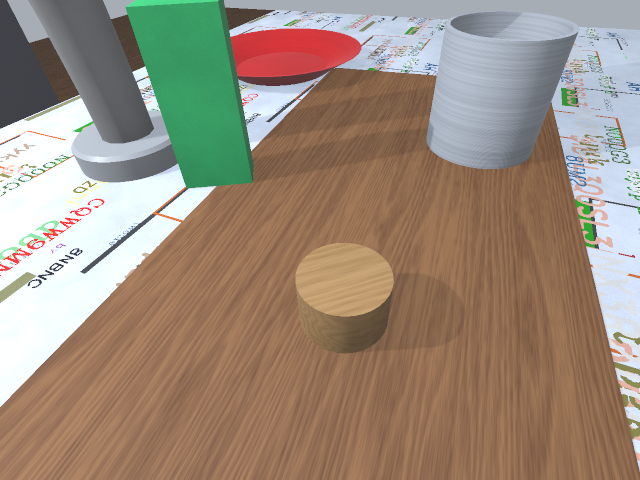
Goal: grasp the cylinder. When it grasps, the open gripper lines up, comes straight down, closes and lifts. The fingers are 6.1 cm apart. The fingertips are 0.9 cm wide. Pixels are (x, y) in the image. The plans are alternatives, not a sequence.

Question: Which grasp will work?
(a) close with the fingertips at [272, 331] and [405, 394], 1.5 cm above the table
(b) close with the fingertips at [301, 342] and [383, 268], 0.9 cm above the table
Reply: (b)
